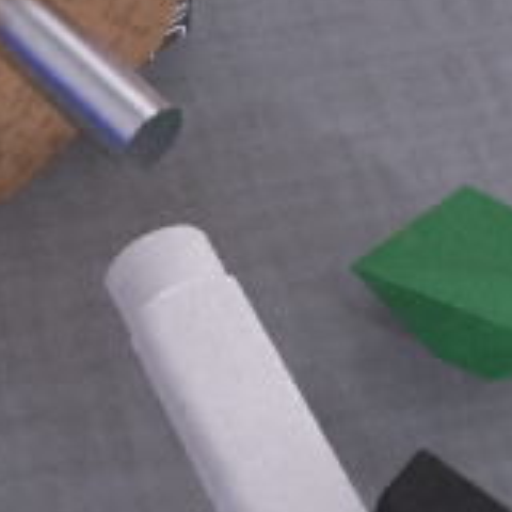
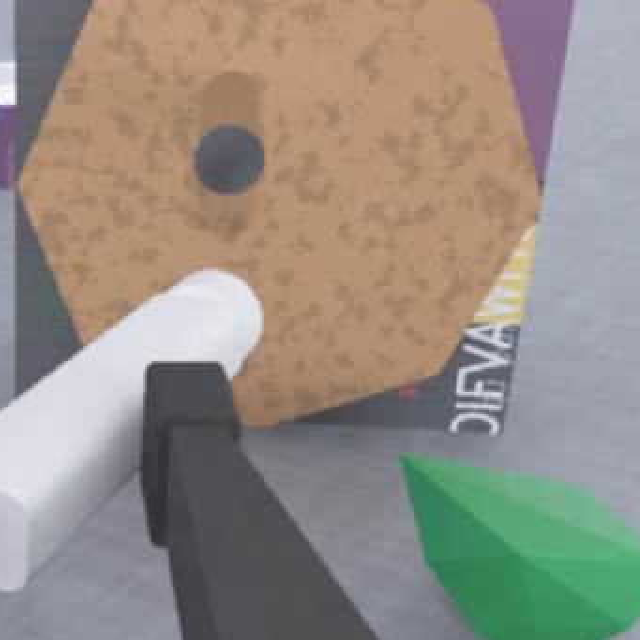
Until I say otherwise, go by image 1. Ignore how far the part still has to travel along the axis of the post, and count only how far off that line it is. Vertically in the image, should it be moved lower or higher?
Higher
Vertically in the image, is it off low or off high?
Low
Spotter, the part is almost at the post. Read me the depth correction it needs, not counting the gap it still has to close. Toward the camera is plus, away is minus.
+19 mm
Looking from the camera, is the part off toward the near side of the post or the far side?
Far side
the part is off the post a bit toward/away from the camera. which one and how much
away, 19 mm
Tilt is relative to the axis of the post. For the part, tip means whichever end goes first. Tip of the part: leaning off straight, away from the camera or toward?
Away
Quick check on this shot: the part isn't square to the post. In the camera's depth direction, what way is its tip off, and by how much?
Away from the camera, 10°
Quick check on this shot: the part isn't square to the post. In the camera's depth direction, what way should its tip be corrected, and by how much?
Toward the camera, 10°
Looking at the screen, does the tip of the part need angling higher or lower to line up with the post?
Lower
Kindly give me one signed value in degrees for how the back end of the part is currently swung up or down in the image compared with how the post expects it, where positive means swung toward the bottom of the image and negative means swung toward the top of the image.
+16°
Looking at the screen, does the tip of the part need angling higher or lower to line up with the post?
Lower
